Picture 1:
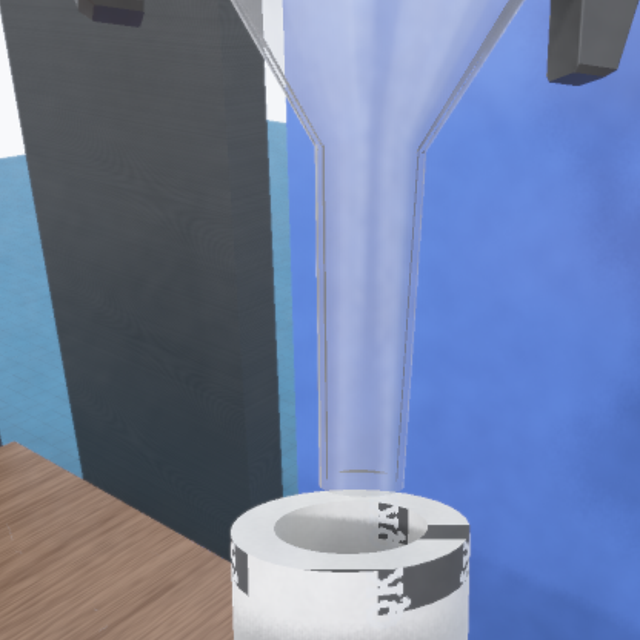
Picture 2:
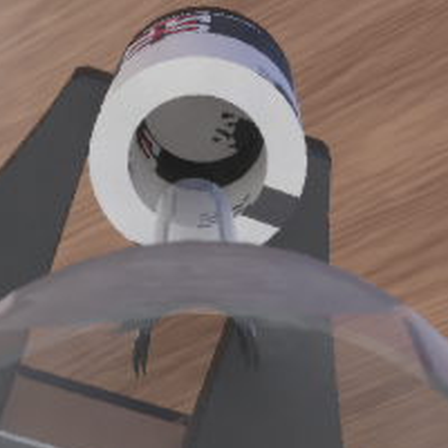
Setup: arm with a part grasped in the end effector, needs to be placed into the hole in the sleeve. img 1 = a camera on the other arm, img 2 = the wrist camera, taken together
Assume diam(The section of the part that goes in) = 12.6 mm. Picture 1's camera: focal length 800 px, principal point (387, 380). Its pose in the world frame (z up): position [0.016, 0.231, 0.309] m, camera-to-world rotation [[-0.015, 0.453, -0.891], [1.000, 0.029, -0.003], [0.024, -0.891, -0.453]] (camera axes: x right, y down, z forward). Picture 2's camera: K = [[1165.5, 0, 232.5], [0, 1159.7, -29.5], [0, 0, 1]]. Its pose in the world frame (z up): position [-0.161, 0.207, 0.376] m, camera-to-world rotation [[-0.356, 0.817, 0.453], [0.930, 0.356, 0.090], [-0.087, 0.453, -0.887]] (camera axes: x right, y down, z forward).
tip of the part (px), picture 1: (361, 485)
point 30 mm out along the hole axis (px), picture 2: (189, 252)
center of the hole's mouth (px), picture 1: (351, 525)
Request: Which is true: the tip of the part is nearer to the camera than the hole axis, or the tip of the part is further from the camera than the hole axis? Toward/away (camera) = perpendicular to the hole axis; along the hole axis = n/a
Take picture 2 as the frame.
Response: further
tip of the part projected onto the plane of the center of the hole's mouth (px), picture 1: (361, 538)
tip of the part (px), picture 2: (194, 214)
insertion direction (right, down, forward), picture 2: [0.00, -0.18, 0.98]
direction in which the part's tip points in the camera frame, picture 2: [-0.04, -0.16, 0.99]
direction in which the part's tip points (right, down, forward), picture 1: [-0.03, 0.99, 0.14]
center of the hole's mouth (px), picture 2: (197, 161)
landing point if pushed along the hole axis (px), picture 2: (195, 195)
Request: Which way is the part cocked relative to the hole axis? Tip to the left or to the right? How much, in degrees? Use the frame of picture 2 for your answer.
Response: 2 deg left
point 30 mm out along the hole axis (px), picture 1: (349, 286)
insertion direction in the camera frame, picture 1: [0.00, 0.99, 0.16]
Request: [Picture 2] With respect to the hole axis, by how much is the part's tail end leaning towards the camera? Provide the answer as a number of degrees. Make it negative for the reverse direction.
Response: 1
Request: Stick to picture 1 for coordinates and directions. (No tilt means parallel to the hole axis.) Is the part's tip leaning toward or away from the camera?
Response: It's leaning toward the camera.
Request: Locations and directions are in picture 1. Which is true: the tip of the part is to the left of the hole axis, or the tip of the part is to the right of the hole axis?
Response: right
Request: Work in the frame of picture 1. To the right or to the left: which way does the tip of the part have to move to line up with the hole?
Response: left
